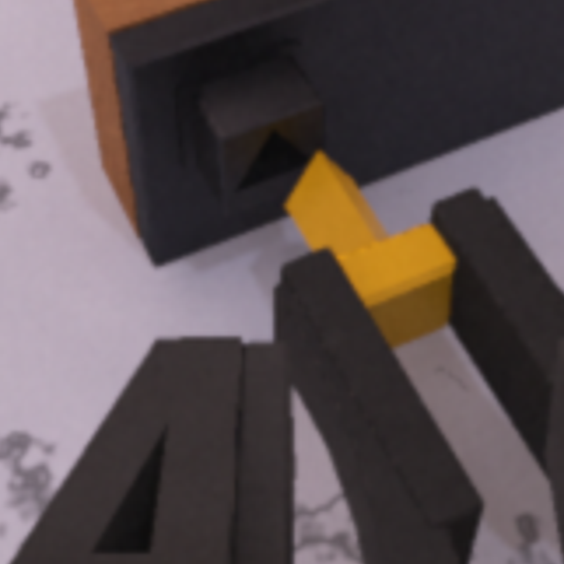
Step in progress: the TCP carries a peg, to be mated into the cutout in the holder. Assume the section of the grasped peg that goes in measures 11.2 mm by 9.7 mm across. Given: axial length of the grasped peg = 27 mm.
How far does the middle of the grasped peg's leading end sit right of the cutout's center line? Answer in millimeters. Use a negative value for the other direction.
+4
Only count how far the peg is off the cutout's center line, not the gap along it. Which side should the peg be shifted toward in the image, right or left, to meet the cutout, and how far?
Left, 4 mm
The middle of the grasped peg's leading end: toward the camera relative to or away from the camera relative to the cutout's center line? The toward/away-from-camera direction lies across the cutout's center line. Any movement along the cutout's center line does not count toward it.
Away
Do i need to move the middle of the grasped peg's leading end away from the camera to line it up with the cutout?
No
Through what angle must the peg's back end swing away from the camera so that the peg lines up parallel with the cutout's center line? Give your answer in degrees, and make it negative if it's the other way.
+2
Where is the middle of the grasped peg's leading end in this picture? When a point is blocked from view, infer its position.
[318, 179]
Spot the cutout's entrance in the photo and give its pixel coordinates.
[274, 161]
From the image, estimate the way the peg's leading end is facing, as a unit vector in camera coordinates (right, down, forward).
[-0.43, -0.67, 0.60]
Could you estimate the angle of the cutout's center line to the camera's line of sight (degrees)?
56
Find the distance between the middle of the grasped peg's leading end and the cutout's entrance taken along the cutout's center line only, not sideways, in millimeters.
4
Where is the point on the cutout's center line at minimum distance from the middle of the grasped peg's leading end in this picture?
[284, 178]
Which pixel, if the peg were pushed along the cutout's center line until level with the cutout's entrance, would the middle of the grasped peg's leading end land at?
[308, 161]
